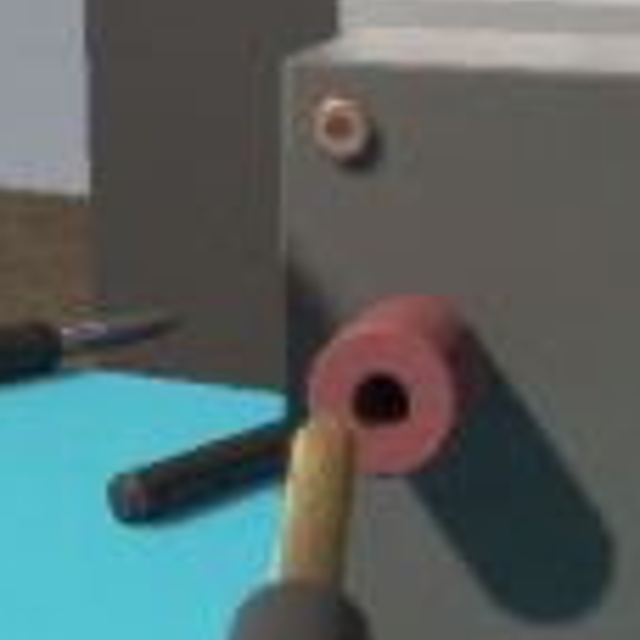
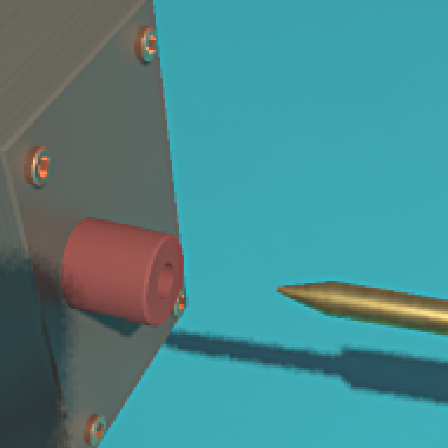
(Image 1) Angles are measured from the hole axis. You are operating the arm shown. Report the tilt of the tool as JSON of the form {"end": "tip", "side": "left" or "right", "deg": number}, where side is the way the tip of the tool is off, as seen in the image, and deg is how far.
{"end": "tip", "side": "left", "deg": 12}

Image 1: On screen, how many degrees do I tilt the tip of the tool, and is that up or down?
7°, down

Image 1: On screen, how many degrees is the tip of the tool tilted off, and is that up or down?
7°, up

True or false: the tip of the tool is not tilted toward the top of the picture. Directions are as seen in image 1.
False

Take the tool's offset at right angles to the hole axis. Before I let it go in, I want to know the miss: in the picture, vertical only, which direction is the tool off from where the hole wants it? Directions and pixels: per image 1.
Up
